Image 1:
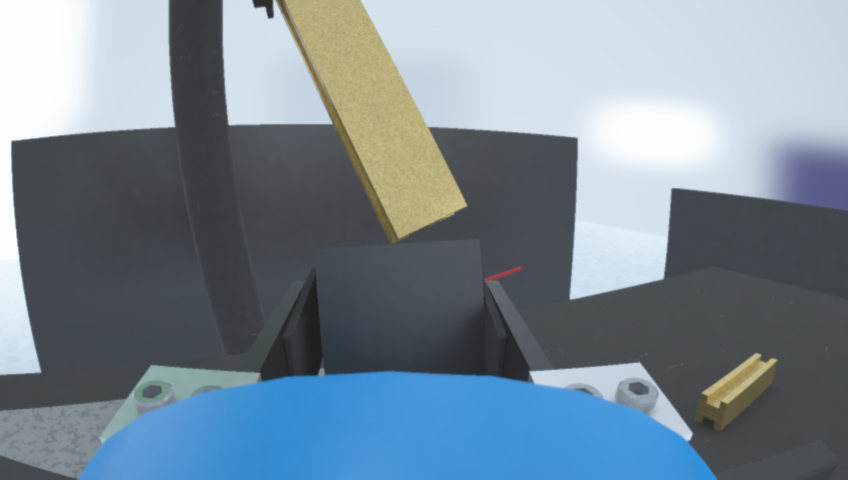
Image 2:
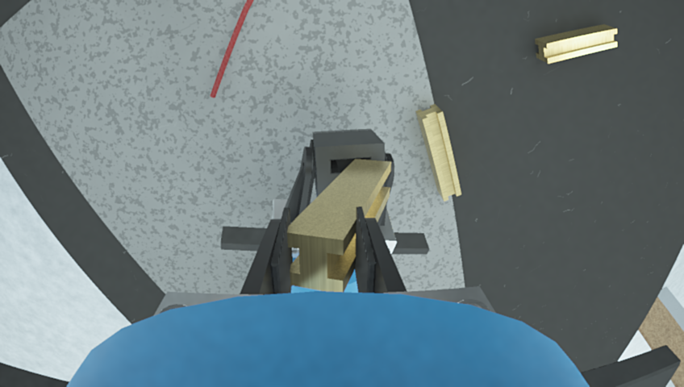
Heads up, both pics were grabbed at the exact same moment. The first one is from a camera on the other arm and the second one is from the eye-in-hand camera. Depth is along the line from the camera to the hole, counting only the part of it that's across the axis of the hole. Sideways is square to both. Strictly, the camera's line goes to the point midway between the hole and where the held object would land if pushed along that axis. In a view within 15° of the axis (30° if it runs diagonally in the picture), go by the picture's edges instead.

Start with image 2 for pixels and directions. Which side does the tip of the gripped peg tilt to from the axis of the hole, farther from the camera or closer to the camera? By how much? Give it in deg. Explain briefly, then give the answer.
Tip at x=372, y=177
50 mm back along its center line: x=343, y=219
If it were straight, that would be at x=401, y=226
The difference has a component of 26.7 px closer to the camera
At about 2.63 px/mm, that's 26.7 / 2.63 = 10.2 mm
Its rear end leans asin(10.2 / 50) = 12° that way, so its tip points farther from the camera
=> Farther, 12°
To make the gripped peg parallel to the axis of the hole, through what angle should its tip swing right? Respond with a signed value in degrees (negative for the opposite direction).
-19
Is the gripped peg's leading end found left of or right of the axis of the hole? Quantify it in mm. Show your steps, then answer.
Tip at x=372, y=177, hole at x=351, y=178
Gap along the axis ≈ 4.1 mm
Pushed straight in, it lands at x=370, y=174
Its miss has a component of 19.0 px right
Scale that way ≈ 2.15 px/mm
Offset = 19.0 / 2.15 = 8.8 mm
=> Right, 8.8 mm
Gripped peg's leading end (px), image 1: x=426, y=226
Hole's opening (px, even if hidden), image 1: x=387, y=247
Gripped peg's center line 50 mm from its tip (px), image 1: x=336, y=43
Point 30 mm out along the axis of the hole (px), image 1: x=380, y=115
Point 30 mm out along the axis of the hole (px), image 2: x=361, y=203
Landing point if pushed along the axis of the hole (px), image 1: x=428, y=244
